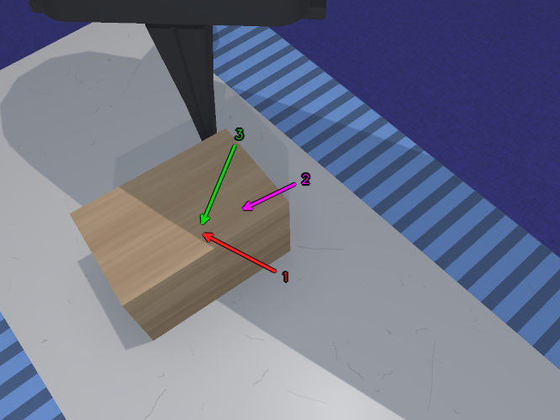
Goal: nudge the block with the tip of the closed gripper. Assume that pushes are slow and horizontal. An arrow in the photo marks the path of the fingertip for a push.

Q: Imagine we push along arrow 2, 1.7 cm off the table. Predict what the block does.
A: It slides along with almost no turn.
